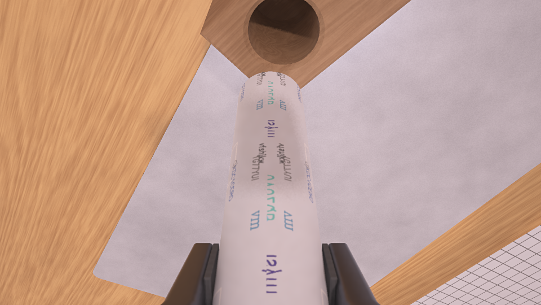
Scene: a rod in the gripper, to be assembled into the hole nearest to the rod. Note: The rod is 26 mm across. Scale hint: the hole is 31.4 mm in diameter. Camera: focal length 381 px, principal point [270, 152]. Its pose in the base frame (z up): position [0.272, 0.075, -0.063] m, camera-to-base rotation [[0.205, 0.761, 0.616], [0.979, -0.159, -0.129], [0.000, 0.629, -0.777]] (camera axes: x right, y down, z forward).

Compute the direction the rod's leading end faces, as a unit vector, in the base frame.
[0.00, 0.00, -1.00]
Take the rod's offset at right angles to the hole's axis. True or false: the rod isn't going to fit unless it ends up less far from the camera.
True
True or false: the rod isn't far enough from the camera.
False
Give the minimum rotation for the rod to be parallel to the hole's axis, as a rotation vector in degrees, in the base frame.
[0, 0, 0]
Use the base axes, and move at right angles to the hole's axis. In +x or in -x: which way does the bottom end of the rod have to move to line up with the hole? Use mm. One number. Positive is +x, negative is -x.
-15.6
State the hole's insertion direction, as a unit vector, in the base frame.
[0.00, 0.00, -1.00]
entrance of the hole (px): [283, 33]
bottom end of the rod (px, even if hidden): [270, 98]
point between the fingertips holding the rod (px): [270, 262]
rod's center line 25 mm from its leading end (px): [270, 134]
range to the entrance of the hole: 17.2 cm
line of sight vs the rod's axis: 31 deg
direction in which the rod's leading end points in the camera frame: [0.00, -0.63, 0.78]
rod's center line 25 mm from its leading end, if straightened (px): [270, 134]
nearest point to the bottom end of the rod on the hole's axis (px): [285, 59]
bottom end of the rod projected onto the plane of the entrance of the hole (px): [270, 69]
